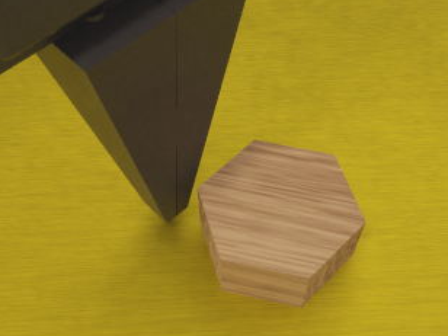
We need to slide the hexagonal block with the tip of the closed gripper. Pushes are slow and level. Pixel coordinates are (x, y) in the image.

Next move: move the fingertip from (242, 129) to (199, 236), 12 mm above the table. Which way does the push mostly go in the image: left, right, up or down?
down

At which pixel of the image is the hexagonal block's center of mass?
(277, 223)

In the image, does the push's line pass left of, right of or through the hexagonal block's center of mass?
Left of it

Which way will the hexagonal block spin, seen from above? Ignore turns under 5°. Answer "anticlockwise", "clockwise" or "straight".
anticlockwise
